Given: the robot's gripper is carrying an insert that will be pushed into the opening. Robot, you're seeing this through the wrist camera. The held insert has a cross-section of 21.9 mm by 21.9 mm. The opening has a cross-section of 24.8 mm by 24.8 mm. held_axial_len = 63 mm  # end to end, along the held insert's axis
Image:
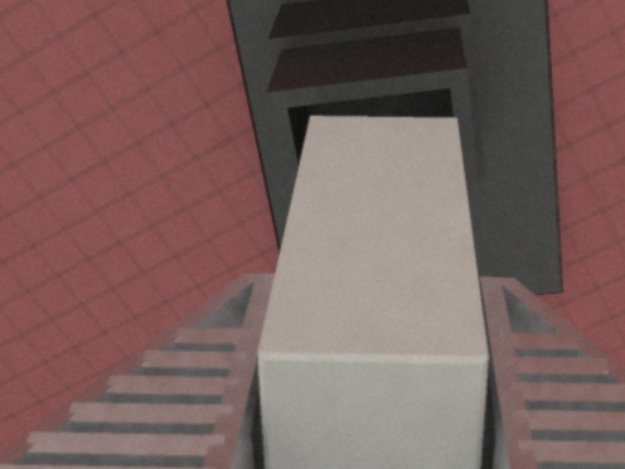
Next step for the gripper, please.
Twist the insert 8° counterclockwise, as seen from its rear end. Then slide it straight in.
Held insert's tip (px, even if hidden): [383, 182]
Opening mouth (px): [379, 172]
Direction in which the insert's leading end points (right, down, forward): [0.02, -0.48, 0.88]
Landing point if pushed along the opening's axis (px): [383, 178]
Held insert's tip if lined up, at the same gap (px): [379, 176]
